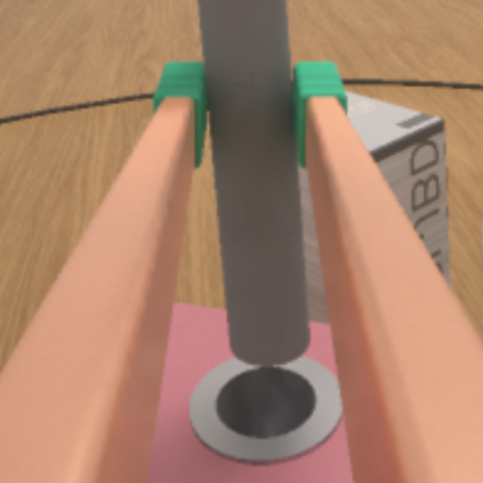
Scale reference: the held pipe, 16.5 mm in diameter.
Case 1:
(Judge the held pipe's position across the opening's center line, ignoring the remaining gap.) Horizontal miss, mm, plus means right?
1.8 mm
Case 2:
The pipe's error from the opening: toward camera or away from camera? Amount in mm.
Away from camera, 2.5 mm.
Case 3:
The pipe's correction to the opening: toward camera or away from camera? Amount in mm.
Toward camera, 2.5 mm.
